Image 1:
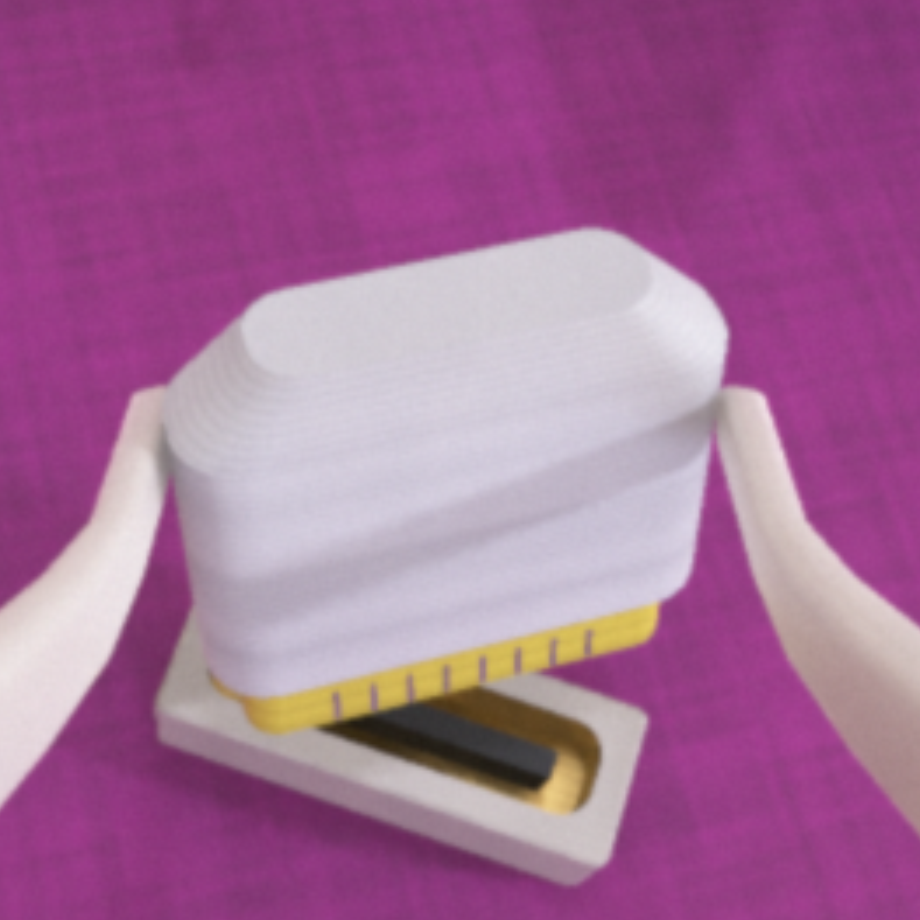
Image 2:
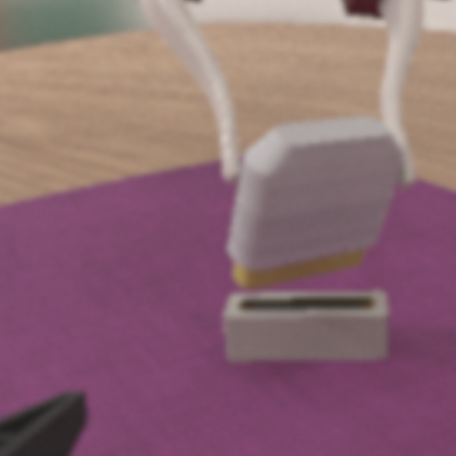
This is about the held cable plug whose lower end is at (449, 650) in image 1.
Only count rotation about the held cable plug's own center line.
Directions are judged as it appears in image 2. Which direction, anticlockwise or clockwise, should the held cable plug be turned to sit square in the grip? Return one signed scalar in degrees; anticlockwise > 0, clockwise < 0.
-17

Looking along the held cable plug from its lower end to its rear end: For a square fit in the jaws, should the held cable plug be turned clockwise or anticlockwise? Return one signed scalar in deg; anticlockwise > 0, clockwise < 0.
17

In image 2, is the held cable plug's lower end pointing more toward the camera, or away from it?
Away

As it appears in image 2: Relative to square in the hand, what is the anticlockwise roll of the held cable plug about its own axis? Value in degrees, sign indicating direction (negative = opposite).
17

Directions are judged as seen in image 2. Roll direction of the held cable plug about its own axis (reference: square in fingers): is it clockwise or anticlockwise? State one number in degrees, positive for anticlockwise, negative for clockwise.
17
